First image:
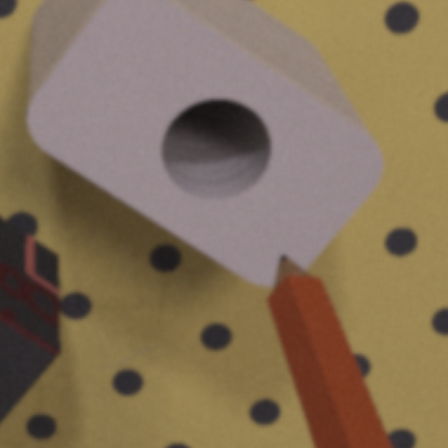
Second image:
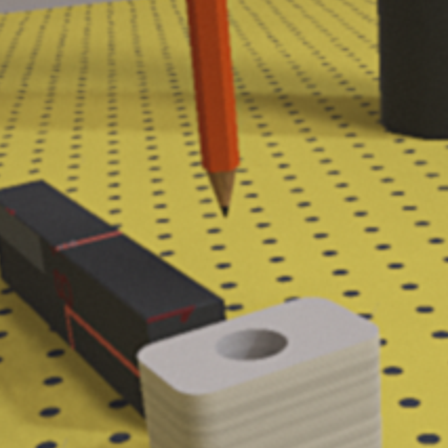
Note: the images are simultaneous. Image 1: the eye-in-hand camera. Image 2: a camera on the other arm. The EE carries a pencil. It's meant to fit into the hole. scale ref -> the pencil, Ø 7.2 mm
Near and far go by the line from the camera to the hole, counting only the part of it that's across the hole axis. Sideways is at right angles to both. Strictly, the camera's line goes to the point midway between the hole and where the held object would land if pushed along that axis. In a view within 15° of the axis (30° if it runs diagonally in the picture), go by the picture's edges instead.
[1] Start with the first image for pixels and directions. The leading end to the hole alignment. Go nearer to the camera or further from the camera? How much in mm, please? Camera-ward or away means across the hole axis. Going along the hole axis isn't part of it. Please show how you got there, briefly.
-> The first image: leading end at (283,257), hole at (216,149)
The second image: leading end at (225,217), hole at (251,344)
Let g be the gap along the axis, d the offset away from the first image's camera, and s the offset to the right in the first image
s ≈ 3.5 mm
In the first image it looks 14.0 mm out along the axis: 0.42 g + 0.91 d - 0.02 s = 14.0
In the second image it looks 24.3 mm out along the axis: 0.9 g + 0.05 d - 0.42 s = 24.3
Solving: g = 28.5 mm, d = 2.3 mm
Answer: Nearer, 2.3 mm
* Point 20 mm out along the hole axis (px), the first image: (237,215)
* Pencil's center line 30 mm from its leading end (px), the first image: (341,414)
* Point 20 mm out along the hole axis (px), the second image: (243,251)
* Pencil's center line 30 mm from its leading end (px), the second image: (211,55)
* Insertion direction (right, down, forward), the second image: [0.09, 0.89, 0.44]
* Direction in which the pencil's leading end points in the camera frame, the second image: [0.10, 0.89, 0.44]
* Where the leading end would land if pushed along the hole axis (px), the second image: (237,352)
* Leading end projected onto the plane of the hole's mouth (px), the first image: (246,157)

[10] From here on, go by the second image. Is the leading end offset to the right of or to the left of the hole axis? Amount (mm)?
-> Left, 2.9 mm

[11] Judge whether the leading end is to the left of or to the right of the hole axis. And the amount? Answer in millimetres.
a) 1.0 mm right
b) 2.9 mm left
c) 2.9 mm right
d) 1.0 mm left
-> b

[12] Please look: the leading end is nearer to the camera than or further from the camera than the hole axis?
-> Nearer
